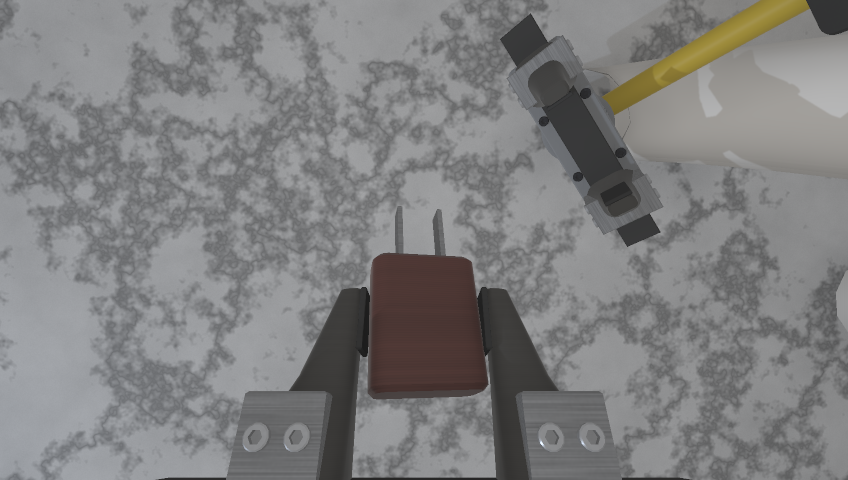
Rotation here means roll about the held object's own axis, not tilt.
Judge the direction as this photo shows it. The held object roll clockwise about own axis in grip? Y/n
yes

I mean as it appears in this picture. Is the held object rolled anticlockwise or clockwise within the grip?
clockwise
